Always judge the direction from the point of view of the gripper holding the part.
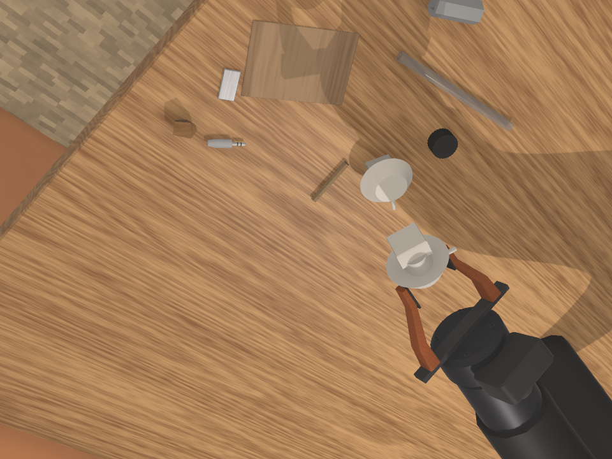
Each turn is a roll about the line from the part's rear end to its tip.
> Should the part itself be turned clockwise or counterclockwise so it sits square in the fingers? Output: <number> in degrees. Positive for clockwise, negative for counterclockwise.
25
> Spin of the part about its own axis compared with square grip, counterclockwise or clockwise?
Counterclockwise
